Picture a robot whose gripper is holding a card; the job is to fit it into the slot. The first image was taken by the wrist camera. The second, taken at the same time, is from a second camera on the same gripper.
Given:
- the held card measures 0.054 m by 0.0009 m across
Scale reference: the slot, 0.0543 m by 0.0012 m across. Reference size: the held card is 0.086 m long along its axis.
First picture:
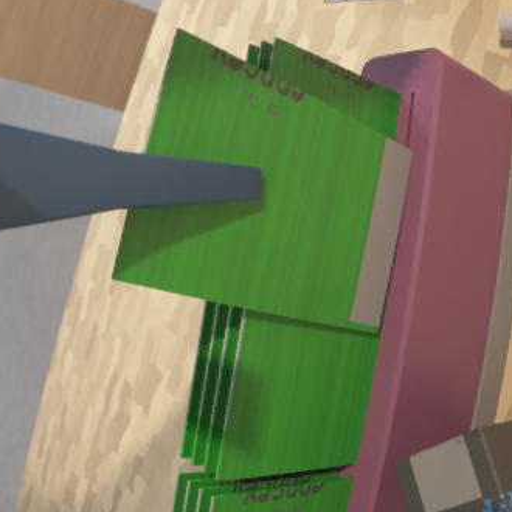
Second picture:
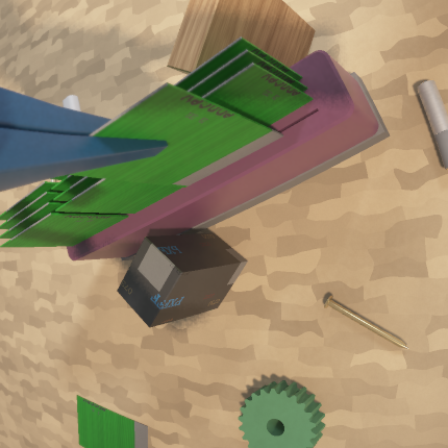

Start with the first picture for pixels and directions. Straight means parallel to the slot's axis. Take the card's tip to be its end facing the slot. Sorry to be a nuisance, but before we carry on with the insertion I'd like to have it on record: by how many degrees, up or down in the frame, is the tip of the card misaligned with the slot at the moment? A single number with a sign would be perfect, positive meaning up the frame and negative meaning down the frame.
-4.8°
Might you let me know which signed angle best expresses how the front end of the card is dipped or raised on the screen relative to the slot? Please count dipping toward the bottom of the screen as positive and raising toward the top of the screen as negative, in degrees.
+4.8°
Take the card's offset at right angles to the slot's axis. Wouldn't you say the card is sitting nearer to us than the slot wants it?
Yes
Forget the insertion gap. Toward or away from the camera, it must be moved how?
Away from the camera
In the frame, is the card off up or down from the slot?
down
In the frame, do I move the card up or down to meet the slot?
up
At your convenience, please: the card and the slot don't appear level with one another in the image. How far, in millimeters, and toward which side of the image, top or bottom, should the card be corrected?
Toward the top, 18 mm
